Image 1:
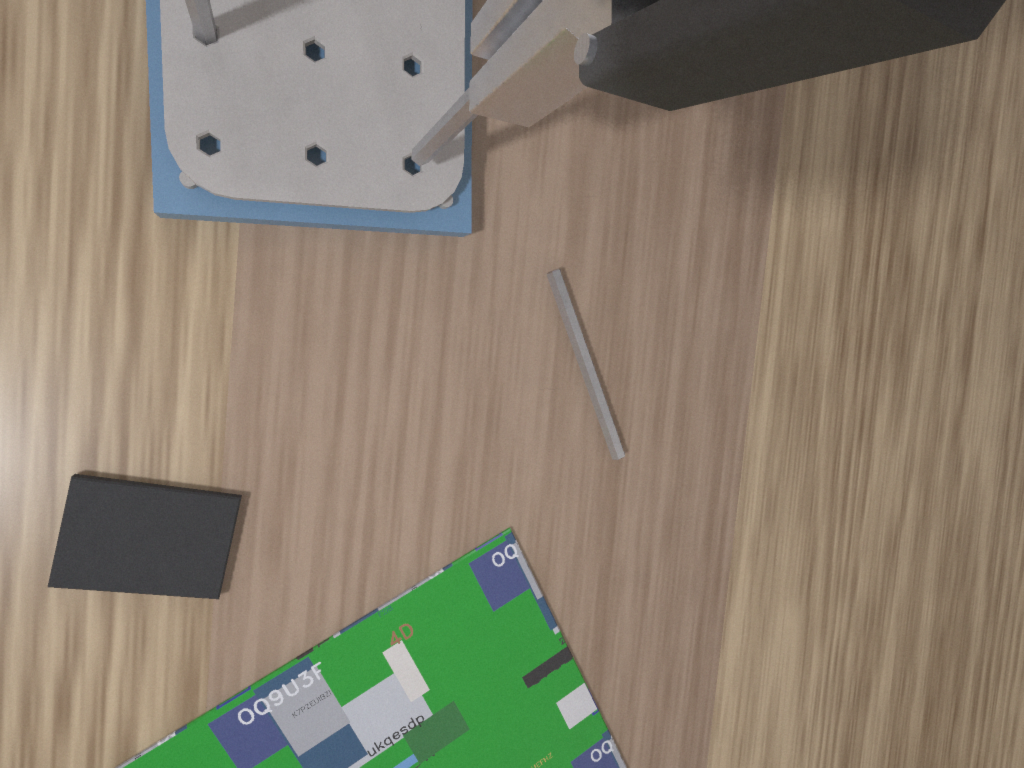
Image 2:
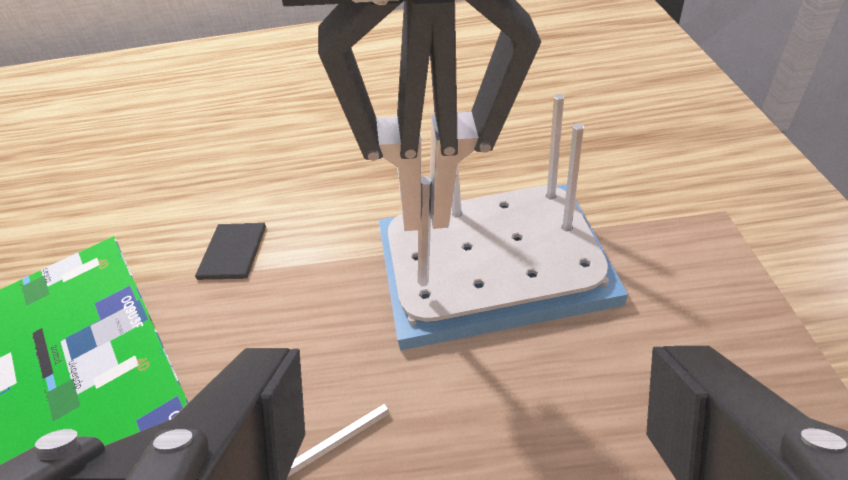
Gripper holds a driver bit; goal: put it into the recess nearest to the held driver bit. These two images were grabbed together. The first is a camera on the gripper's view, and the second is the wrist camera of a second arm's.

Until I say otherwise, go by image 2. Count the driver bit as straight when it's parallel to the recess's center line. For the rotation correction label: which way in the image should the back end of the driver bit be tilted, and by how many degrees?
Left, 6°
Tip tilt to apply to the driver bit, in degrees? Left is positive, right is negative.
-6°
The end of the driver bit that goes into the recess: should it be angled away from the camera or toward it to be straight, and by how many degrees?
Toward the camera, 7°
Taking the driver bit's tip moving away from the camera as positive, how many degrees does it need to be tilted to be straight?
-7°
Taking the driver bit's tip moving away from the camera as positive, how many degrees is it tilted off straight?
7°
